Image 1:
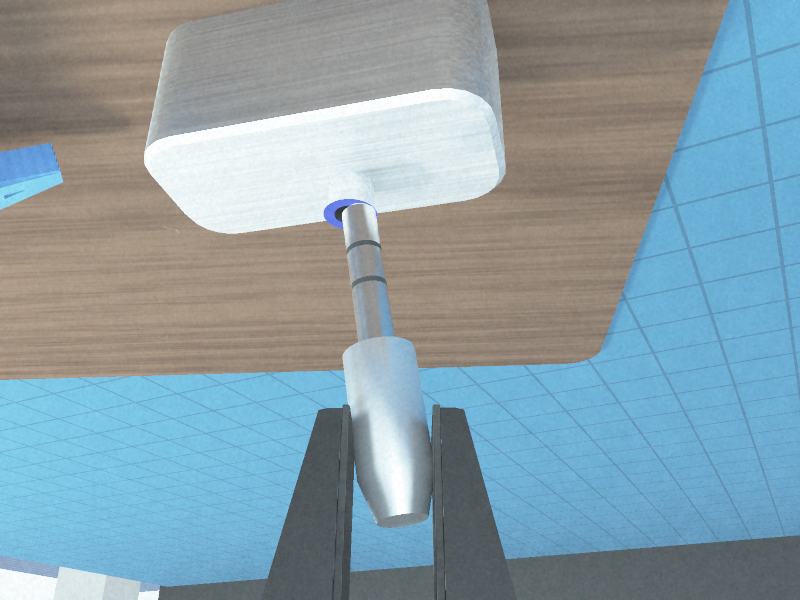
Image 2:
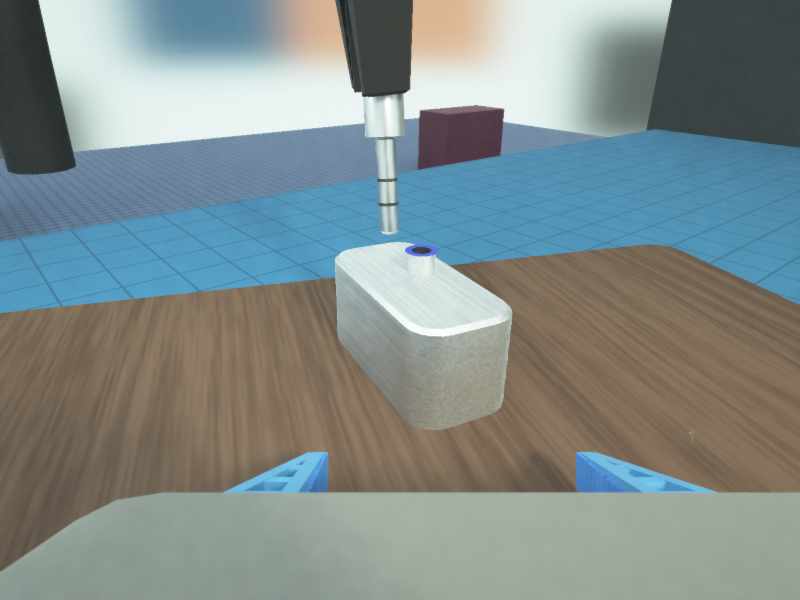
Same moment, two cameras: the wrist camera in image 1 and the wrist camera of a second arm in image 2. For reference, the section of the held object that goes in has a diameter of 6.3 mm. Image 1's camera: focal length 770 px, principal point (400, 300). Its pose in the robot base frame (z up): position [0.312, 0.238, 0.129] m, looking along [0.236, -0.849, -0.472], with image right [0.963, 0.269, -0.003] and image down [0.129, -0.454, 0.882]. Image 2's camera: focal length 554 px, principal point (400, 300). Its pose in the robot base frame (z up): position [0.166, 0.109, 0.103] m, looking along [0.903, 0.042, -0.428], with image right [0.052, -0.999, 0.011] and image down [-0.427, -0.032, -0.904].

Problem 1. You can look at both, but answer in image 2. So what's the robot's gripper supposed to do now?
Swing the held object's rear end 3 degrees to the right and 8 degrees nearer to the camera, pivoting on its tip. Move the held object 1.05 cm to the right. Then guide it straight in.
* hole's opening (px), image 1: (350, 214)
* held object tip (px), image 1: (358, 209)
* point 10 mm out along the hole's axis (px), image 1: (348, 257)
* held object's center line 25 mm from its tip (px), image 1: (374, 327)
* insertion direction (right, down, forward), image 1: [0.00, -0.88, 0.47]
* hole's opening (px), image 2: (421, 250)
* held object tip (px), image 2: (389, 233)
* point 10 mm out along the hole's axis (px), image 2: (422, 221)
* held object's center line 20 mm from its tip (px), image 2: (386, 169)
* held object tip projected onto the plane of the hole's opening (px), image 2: (389, 250)
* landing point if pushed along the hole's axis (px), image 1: (358, 184)
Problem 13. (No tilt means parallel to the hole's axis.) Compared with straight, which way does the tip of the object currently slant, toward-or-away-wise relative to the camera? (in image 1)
Away from the camera
